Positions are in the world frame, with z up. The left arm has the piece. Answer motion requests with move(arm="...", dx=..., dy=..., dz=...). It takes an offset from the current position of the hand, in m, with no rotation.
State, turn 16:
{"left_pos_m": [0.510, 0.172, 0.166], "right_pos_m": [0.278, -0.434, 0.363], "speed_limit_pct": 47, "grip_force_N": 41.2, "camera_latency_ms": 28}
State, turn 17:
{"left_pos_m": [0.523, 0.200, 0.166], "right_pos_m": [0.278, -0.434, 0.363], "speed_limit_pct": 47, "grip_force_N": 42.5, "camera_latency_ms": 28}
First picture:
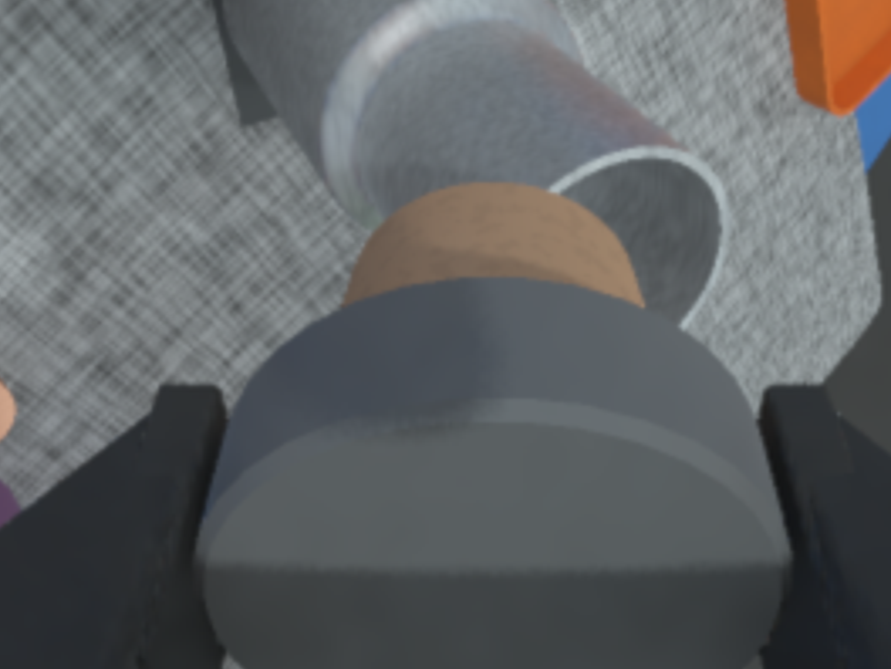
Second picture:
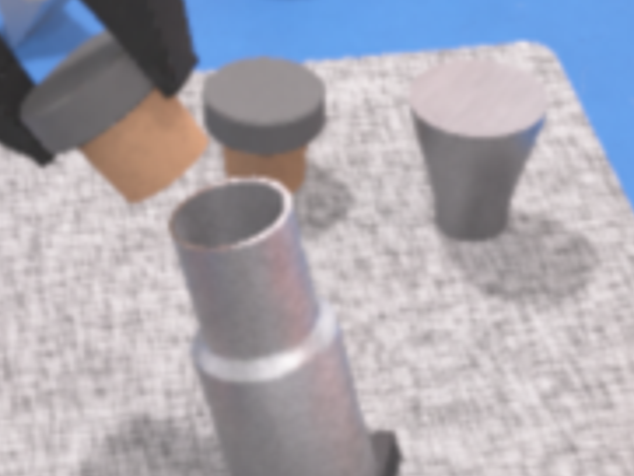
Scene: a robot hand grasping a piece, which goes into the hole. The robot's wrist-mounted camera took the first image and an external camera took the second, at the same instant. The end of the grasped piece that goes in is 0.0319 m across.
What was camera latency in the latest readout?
28 ms
